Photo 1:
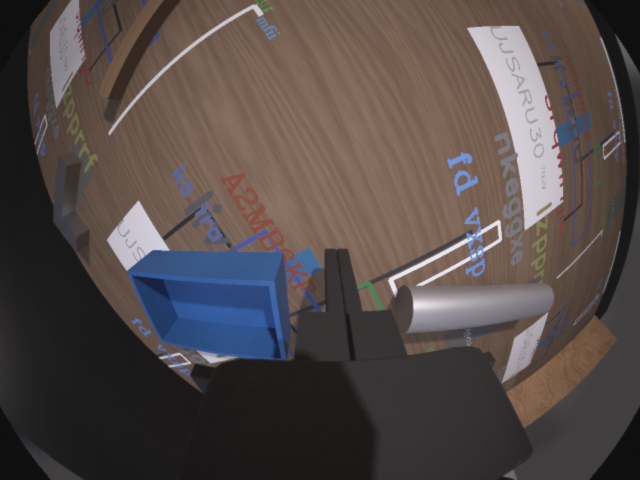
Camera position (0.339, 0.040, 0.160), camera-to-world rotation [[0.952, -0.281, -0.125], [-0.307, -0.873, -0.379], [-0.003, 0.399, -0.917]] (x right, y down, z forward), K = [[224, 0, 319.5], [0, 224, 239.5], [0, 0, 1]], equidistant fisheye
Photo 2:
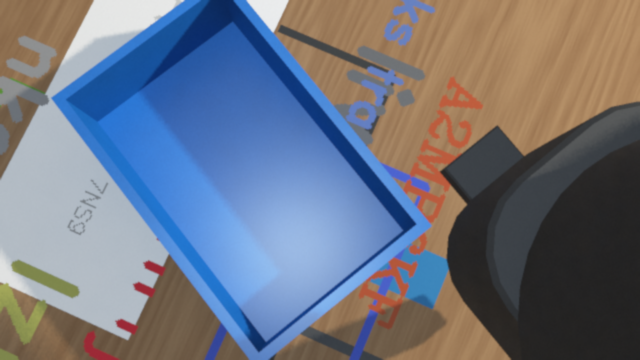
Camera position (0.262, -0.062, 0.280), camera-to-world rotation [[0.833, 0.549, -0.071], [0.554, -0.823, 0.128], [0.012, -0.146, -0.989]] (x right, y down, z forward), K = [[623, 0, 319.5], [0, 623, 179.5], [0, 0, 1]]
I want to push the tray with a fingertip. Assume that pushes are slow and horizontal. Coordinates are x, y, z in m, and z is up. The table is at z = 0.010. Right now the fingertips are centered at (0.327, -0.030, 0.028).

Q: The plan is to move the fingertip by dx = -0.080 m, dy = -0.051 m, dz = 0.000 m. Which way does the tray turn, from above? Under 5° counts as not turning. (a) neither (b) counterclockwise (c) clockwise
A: c

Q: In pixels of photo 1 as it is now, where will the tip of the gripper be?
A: (261, 331)
